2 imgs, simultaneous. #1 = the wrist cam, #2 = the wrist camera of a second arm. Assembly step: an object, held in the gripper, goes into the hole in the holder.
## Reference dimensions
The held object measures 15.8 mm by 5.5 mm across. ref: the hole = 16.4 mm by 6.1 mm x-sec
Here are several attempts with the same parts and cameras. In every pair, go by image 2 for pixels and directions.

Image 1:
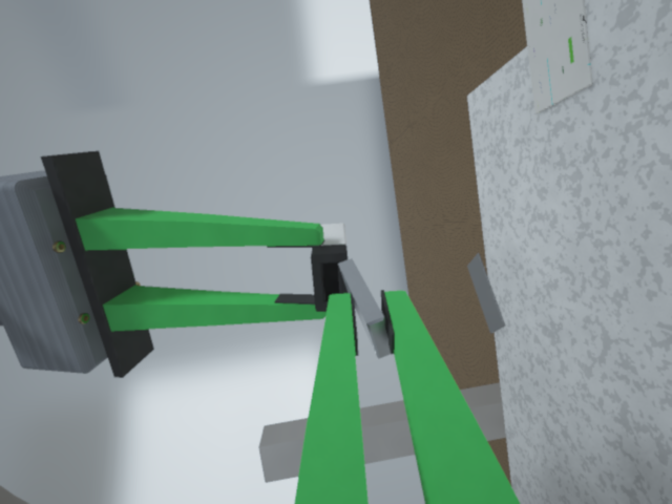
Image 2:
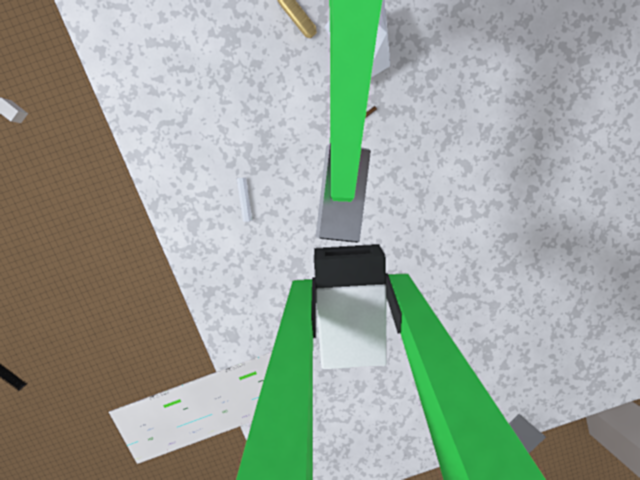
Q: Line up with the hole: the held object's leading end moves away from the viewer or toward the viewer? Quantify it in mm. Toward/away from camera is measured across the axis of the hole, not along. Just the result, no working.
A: Toward, 7.3 mm
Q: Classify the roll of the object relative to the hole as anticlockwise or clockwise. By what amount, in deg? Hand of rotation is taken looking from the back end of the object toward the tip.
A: Anticlockwise, 14 degrees
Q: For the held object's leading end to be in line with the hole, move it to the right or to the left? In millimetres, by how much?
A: Right, 3.7 mm
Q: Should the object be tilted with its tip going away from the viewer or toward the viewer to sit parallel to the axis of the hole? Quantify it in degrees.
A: Away, 13 degrees
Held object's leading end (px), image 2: [337, 240]
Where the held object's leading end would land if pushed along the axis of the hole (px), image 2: [337, 246]

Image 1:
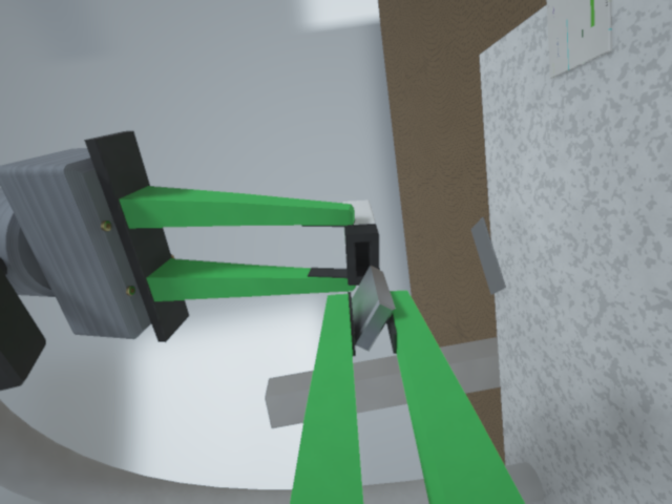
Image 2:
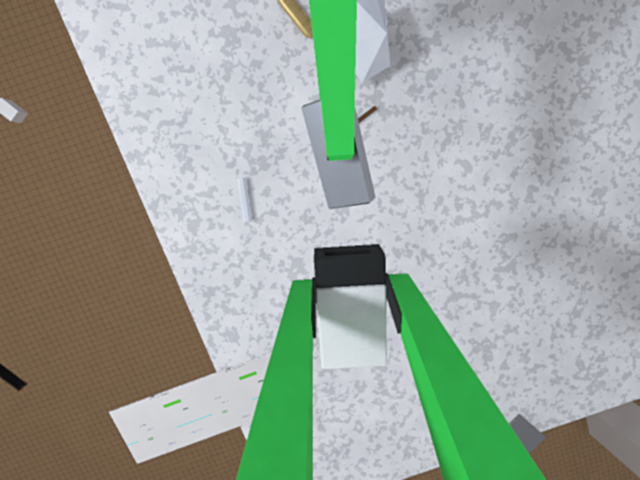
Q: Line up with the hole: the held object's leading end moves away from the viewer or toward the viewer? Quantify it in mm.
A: Toward, 0.2 mm
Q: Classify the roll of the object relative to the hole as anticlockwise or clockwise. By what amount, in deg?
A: Clockwise, 31 degrees
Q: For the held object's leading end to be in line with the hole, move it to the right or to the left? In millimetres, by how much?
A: Left, 2.0 mm
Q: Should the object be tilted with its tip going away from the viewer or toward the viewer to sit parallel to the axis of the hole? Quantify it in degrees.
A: Toward, 2 degrees
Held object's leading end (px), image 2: [352, 204]
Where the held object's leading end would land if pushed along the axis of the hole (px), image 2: [353, 251]

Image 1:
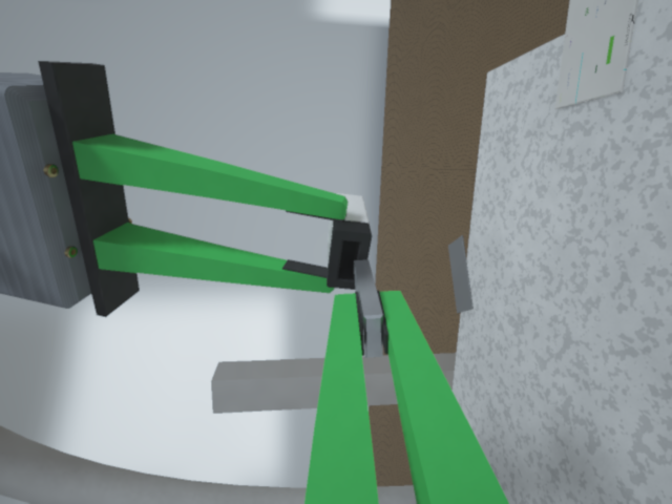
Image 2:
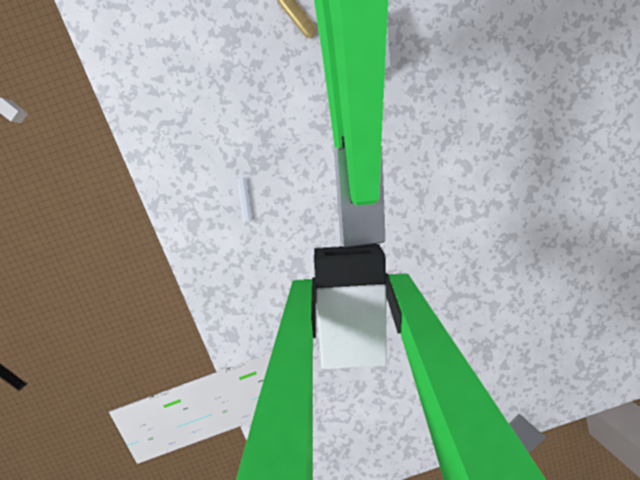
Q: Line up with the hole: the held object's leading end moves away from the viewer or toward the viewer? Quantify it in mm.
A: Toward, 6.4 mm
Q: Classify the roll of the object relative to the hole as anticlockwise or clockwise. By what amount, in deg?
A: Anticlockwise, 11 degrees
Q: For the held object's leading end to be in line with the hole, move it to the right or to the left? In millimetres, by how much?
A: Left, 5.4 mm
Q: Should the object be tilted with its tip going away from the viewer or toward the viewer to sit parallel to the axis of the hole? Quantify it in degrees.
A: Away, 1 degree
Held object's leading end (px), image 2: [362, 243]
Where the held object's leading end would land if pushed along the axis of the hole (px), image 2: [362, 245]
